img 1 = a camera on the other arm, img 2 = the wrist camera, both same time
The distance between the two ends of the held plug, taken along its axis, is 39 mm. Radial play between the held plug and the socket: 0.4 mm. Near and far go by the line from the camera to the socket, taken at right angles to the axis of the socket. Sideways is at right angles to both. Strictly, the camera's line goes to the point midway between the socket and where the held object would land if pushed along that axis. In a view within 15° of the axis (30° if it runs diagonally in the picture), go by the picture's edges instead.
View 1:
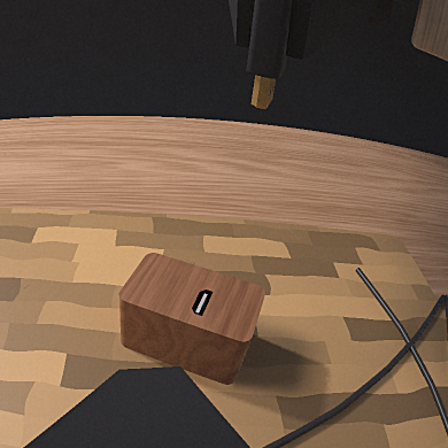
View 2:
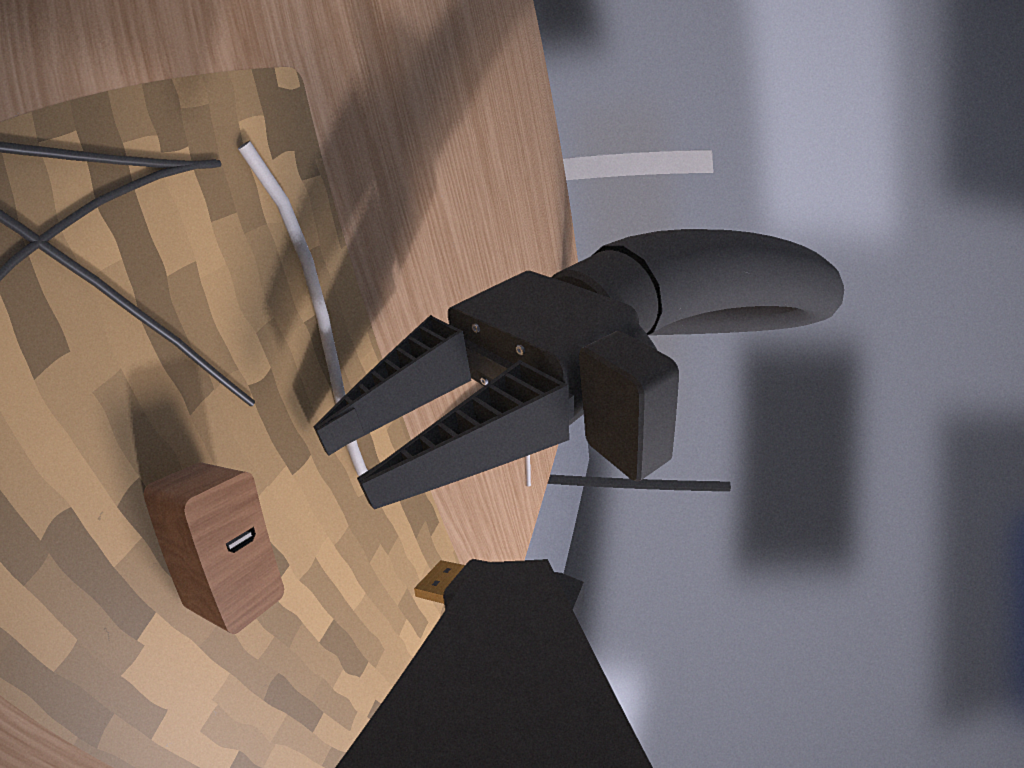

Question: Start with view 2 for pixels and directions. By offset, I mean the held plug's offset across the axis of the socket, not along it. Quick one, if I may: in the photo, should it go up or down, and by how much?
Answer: Down, 4 mm
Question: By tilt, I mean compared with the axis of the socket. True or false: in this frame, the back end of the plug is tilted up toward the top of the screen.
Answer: False
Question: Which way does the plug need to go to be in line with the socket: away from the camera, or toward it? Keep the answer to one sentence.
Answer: It needs to go away from the camera.
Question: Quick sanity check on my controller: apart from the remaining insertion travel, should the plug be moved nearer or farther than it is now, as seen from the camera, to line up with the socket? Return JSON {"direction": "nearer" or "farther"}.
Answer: {"direction": "farther"}
